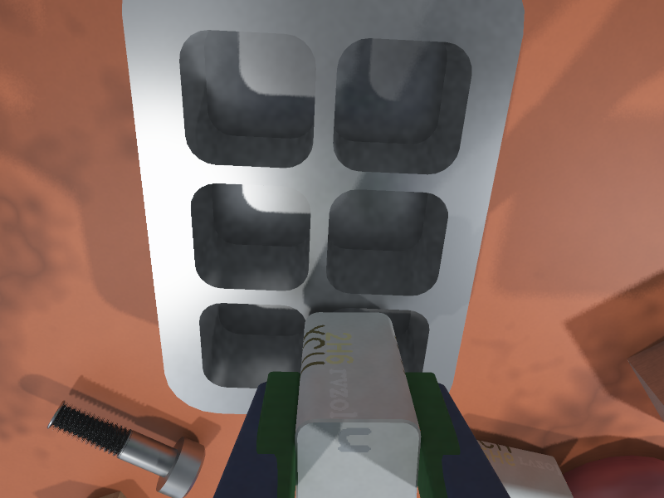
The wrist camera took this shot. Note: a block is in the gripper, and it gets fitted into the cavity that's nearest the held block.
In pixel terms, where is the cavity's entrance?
(373, 352)

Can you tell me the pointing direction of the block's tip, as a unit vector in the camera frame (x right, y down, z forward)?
[0.00, -0.32, 0.95]

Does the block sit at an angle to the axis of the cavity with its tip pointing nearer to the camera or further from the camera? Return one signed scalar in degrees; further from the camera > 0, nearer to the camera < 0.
8.6

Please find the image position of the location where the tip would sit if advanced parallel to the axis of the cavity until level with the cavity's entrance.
(347, 343)

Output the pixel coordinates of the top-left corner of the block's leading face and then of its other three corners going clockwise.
(304, 311), (392, 311), (388, 388), (305, 387)

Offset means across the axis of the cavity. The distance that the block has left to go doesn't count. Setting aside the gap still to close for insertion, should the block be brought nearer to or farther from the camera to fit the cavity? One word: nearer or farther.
farther

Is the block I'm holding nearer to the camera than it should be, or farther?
It's nearer than it should be.

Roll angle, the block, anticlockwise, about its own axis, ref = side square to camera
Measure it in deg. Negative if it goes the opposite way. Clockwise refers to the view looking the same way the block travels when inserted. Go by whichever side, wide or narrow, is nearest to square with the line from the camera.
-5.0

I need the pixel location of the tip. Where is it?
(347, 350)

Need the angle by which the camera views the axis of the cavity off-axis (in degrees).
38.5°

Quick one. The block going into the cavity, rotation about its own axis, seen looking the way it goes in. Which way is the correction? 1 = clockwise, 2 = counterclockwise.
1

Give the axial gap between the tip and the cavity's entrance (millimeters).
2.5 mm

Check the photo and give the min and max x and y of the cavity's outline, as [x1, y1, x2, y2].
[319, 306, 432, 394]
